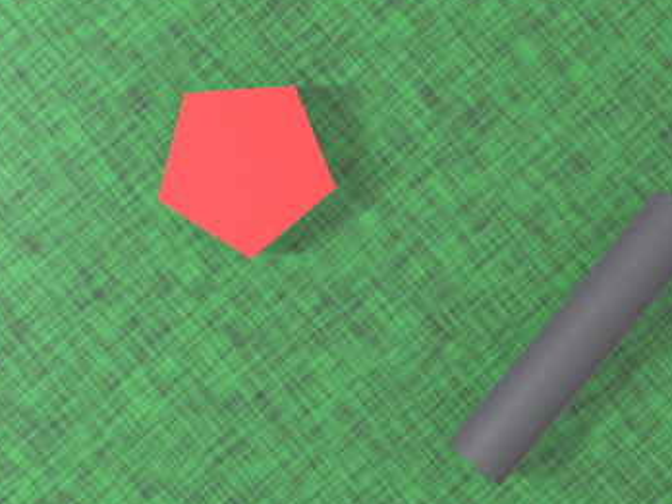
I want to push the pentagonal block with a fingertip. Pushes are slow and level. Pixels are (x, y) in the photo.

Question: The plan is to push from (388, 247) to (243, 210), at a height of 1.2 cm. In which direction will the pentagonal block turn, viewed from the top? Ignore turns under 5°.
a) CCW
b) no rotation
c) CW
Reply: c
